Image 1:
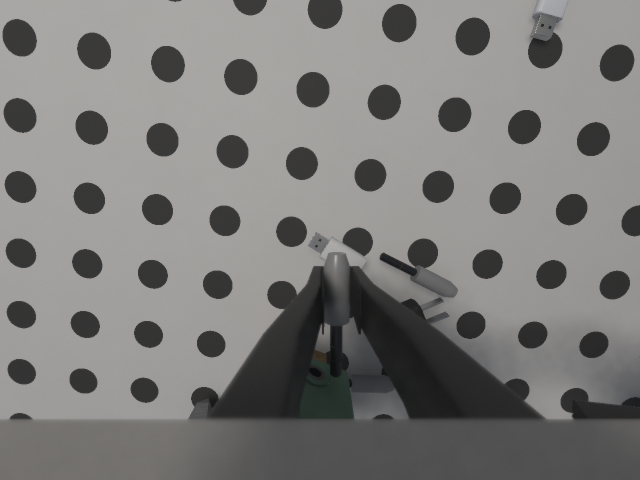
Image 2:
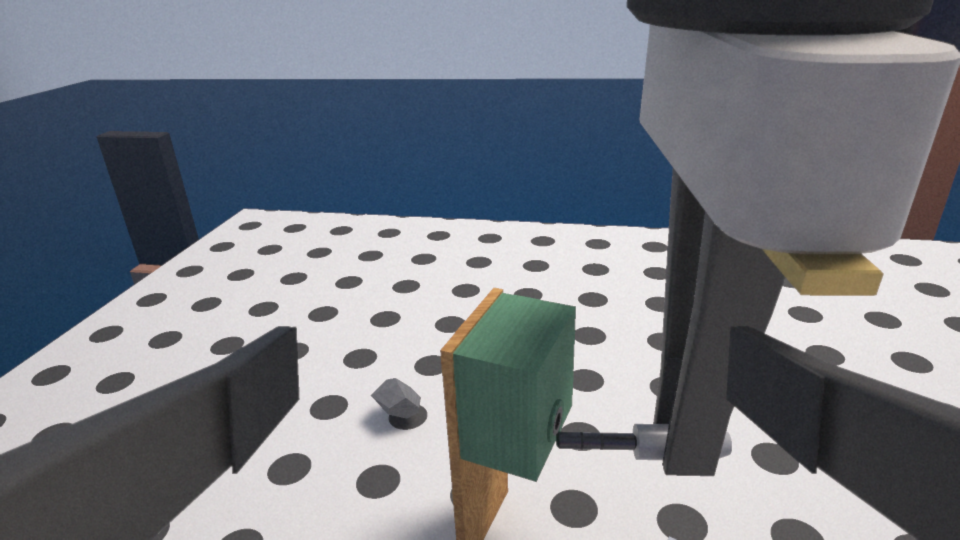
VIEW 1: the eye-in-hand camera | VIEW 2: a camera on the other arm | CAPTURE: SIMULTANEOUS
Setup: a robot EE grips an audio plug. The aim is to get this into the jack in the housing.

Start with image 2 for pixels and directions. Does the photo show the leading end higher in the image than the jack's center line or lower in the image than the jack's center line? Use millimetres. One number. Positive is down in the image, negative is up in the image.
+7
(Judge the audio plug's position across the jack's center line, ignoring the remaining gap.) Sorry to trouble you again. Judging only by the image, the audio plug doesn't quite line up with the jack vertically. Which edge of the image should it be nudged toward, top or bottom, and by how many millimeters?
Top, 7 mm
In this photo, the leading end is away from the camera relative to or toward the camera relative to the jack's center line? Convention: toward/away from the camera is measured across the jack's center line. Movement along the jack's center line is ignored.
toward
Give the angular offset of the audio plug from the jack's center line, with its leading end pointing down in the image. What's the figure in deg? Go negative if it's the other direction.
+13.8
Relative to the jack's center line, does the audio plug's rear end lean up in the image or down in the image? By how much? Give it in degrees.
up, 13.8°
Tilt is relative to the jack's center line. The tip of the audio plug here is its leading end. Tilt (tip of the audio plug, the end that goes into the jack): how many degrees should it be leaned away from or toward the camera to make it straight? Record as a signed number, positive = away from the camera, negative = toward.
17.1°
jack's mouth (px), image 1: (315, 372)
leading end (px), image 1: (335, 374)
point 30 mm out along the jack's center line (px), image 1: (336, 322)
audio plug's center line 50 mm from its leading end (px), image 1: (336, 282)
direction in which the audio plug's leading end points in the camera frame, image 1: [0.00, 0.99, 0.14]
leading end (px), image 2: (556, 440)
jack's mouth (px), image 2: (557, 421)
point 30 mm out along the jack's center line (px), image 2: (633, 441)
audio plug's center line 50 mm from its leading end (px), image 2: (689, 442)
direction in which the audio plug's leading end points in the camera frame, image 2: [-1.00, -0.01, 0.04]
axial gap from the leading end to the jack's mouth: 3 mm
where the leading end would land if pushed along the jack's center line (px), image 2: (549, 438)
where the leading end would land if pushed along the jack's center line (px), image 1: (333, 379)
